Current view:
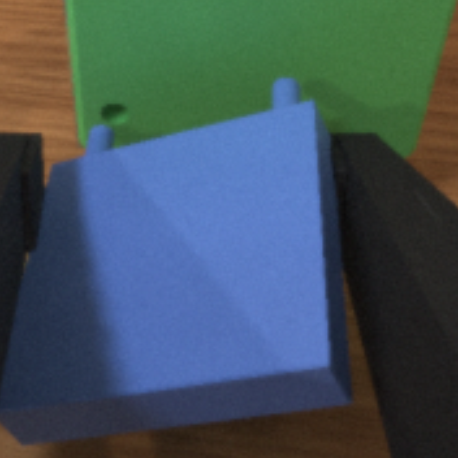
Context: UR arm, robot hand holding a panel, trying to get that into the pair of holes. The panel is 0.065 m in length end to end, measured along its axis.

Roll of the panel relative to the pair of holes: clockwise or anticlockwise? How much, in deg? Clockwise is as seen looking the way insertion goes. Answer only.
Anticlockwise, 24°
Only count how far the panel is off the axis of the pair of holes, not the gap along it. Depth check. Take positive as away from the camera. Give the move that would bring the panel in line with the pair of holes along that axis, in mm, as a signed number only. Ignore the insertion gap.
+5.7
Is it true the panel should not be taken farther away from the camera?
No
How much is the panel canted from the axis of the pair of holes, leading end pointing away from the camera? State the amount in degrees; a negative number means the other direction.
1
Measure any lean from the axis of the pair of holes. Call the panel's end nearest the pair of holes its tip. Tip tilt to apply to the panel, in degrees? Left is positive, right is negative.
+4°
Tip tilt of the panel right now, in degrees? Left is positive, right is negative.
-4°
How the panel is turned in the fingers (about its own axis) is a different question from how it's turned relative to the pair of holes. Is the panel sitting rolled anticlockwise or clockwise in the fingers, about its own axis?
Anticlockwise
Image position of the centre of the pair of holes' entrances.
(211, 115)
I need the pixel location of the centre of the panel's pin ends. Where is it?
(191, 110)
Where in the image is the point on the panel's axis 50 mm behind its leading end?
(170, 320)
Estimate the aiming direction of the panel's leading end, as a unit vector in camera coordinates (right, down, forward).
[0.09, -0.62, 0.78]
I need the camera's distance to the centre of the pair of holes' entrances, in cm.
19.0 cm
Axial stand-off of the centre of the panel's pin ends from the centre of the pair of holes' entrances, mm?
3.8 mm
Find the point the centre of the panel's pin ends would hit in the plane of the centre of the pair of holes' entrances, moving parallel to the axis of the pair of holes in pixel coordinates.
(191, 97)
